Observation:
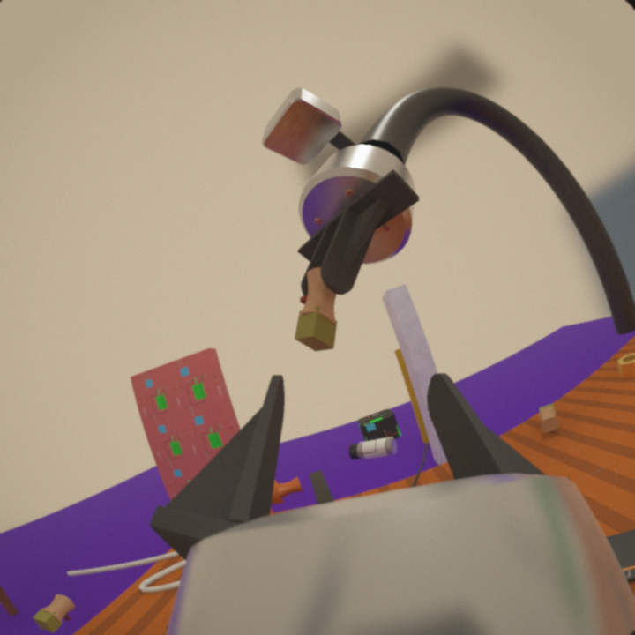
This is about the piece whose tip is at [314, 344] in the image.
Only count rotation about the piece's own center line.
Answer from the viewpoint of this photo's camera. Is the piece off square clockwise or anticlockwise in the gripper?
Clockwise
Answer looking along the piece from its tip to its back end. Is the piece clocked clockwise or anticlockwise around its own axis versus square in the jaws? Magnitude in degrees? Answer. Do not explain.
Clockwise, 17 degrees
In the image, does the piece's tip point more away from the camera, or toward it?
Toward
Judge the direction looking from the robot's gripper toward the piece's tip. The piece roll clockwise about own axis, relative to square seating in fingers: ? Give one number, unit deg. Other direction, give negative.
-17
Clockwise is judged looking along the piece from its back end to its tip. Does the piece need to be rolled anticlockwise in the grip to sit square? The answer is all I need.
No
